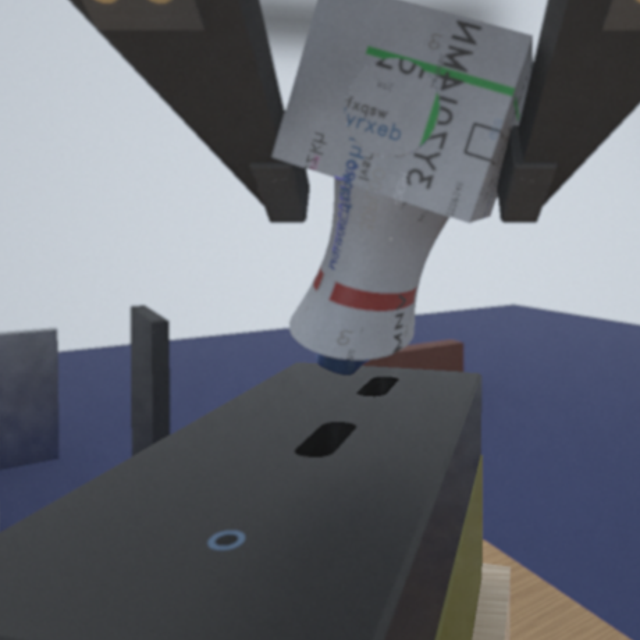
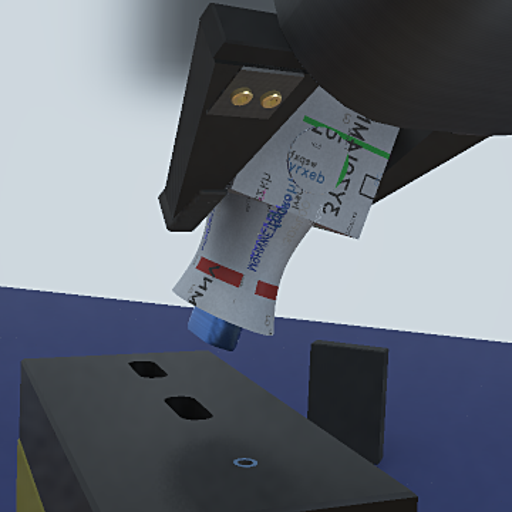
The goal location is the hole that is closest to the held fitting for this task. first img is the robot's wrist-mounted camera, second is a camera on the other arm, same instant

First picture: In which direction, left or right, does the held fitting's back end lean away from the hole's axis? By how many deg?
17° right
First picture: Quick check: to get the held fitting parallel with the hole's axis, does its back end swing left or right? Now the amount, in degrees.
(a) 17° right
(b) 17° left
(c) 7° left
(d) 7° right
b
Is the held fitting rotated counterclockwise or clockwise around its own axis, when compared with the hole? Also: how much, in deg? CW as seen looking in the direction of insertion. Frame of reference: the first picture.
1° counterclockwise
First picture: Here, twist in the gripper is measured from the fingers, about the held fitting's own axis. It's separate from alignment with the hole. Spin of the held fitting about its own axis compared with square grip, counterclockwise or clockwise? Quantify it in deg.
13° clockwise
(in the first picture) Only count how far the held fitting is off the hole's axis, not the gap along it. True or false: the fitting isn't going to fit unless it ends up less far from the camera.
False
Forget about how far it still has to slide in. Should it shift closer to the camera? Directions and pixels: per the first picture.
No
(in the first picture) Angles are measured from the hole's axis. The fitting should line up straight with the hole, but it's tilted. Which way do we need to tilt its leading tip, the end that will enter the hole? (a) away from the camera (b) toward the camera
b
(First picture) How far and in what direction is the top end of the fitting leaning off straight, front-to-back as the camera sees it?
8° toward the camera
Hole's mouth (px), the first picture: x=327, y=438
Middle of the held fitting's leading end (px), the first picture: x=346, y=357
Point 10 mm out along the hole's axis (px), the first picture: x=327, y=398
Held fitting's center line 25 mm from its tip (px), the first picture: x=376, y=263
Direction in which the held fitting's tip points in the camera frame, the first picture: [-0.31, 0.94, 0.12]
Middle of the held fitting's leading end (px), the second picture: x=209, y=339
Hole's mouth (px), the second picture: x=187, y=407
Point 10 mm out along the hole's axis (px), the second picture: x=189, y=375
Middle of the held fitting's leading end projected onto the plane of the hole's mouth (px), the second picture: x=207, y=407
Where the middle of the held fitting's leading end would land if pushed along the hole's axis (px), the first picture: x=346, y=442
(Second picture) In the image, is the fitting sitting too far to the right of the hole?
Yes
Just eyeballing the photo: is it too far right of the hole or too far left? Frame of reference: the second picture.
It's too far right.
